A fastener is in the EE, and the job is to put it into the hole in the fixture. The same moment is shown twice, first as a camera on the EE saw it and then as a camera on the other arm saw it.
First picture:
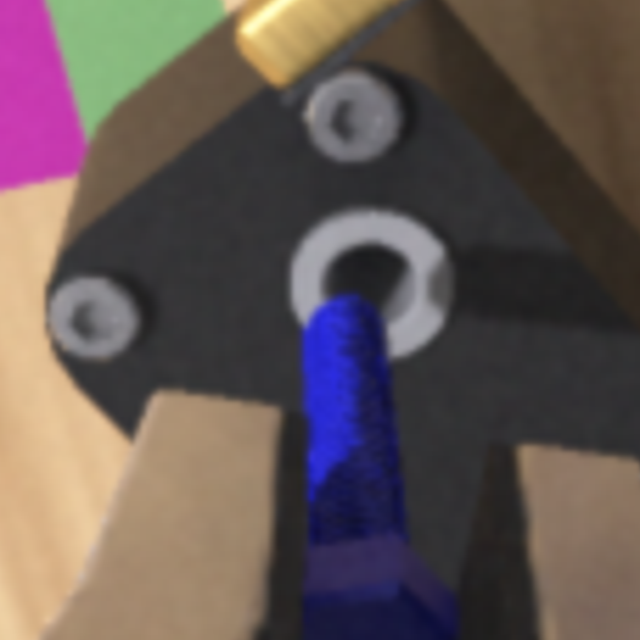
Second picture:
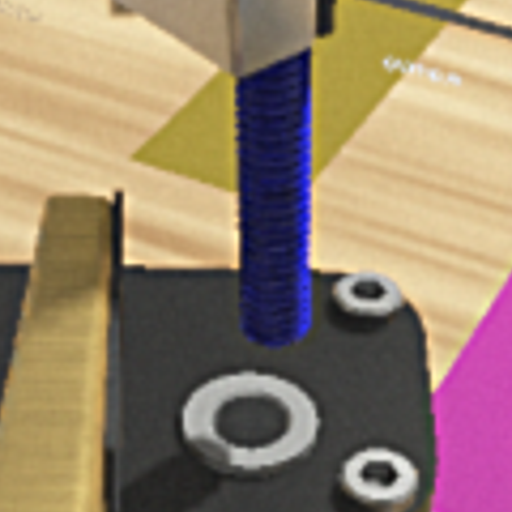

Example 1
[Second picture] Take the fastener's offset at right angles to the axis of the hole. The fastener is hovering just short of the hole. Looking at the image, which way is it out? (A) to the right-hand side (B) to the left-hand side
A
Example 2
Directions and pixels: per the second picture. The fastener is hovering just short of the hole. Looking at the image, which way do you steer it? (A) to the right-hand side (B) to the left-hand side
B
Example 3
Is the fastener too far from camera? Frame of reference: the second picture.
Yes
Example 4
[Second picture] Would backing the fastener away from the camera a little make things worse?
Yes
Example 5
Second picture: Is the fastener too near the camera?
No
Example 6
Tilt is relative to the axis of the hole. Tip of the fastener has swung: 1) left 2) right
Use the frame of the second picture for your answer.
2
